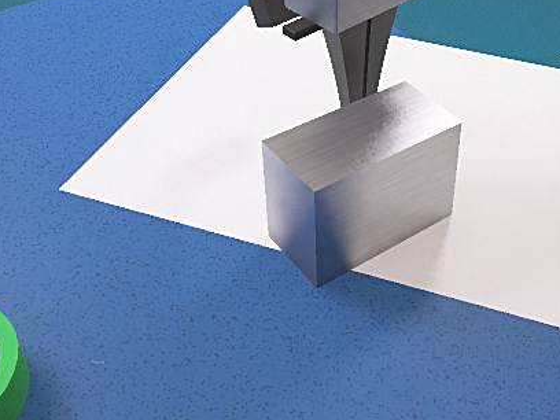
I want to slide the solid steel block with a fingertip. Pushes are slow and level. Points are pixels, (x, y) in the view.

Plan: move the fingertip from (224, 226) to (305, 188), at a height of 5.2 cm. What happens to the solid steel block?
It slides along with almost no turn.
